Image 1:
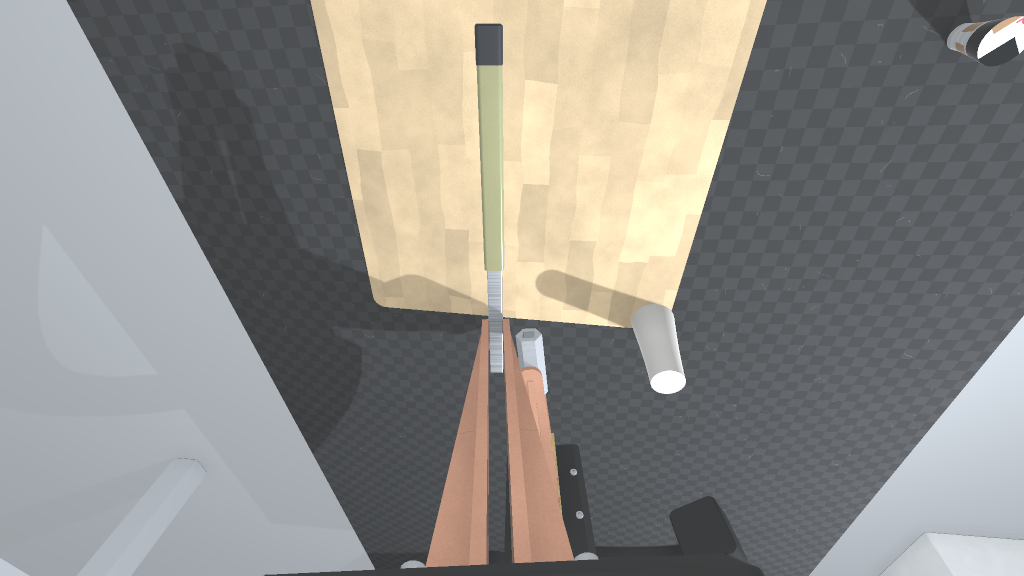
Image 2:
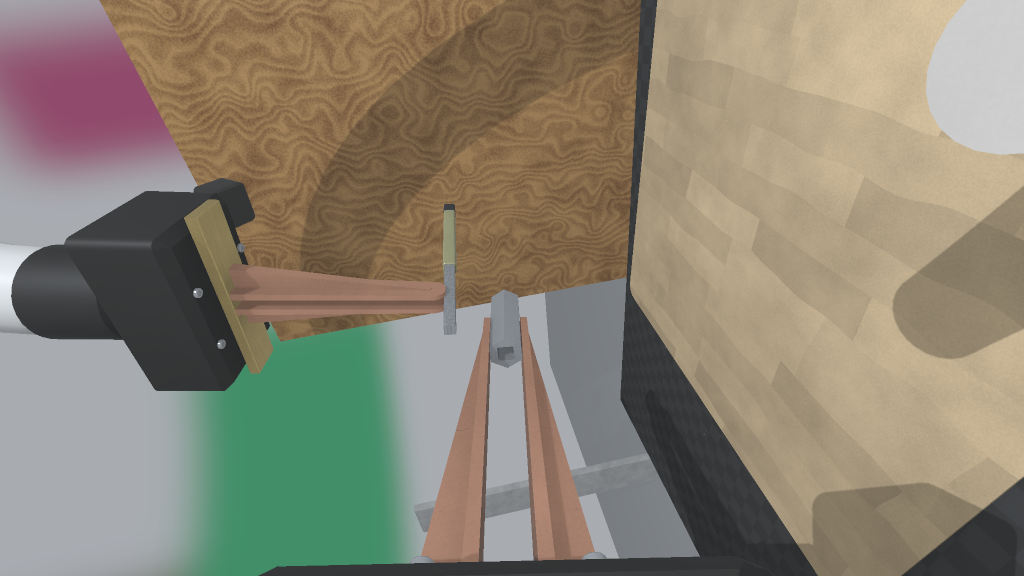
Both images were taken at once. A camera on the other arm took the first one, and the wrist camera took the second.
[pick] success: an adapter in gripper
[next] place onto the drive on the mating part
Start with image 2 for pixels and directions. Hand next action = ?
Swing the adapter's rear end 6° to the right and 7° further from the camera, pivoting on its leading end. Twist it 5° clockwise, as seen from its rear end. Move the adapter 29.2 mm to the left and 16.2 mm further from the camera. Then slide it straight on.
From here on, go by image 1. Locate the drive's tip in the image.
(497, 368)
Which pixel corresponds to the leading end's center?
(528, 334)
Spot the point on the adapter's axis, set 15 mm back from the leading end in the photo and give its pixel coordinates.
(531, 356)
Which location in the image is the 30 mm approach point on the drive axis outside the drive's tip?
(497, 408)
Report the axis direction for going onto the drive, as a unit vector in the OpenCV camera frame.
[0.00, -0.85, -0.53]
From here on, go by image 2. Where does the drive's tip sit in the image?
(449, 330)
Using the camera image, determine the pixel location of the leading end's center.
(505, 302)
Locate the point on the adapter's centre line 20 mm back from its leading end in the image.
(505, 324)
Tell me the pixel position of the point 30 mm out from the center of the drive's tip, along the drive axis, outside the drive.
(450, 372)
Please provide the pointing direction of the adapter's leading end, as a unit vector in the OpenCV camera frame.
[-0.02, -0.47, 0.88]
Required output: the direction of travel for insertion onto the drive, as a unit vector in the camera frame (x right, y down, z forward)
[-0.12, -0.57, 0.81]
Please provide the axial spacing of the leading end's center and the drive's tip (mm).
1.5
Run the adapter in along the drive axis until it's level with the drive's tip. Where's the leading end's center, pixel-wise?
(504, 300)
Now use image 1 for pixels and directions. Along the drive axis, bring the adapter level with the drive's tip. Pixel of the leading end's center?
(528, 332)
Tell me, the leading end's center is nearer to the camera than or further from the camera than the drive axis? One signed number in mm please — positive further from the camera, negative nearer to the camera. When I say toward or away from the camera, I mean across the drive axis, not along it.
28.8
